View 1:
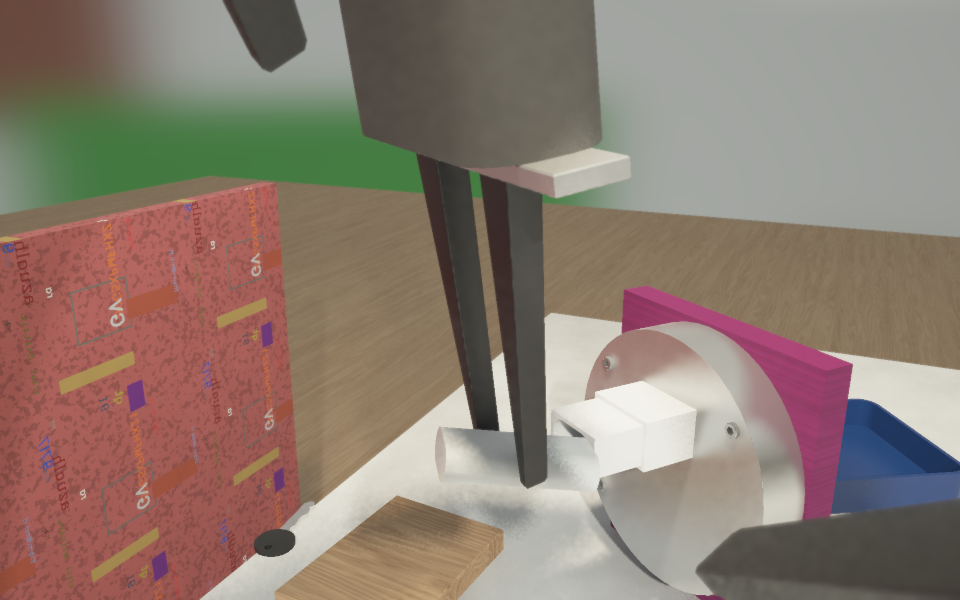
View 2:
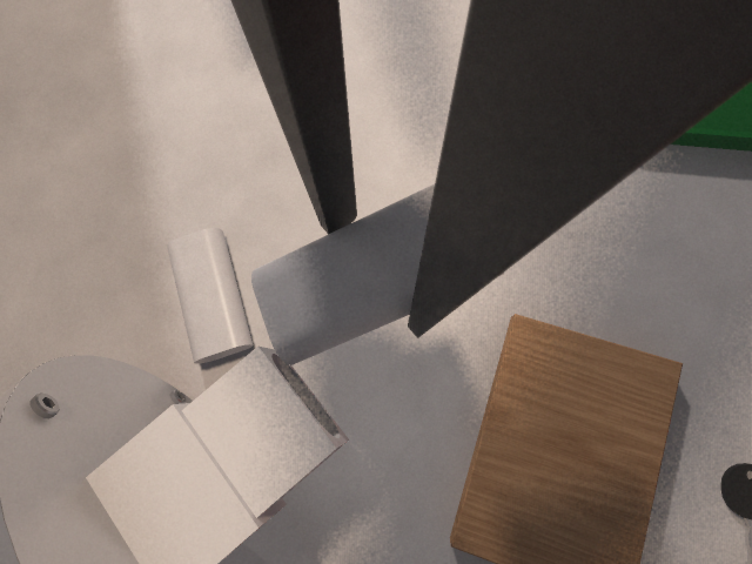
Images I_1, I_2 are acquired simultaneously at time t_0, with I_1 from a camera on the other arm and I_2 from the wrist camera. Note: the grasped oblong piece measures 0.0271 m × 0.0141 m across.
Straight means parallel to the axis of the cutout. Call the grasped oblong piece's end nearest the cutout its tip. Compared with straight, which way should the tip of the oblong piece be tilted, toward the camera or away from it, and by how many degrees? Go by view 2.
Toward the camera, 14°
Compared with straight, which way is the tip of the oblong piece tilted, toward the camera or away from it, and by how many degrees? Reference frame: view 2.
Away from the camera, 14°
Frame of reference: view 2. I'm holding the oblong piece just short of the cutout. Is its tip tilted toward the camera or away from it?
Away from the camera.
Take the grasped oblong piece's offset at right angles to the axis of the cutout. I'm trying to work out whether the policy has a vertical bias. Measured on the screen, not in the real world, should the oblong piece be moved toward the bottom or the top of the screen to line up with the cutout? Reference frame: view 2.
Bottom
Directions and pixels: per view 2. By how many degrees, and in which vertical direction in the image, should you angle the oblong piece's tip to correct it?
16° down
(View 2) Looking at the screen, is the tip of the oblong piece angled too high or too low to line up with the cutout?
Too high
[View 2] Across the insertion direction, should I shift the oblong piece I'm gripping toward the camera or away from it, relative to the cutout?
I should shift it toward the camera.
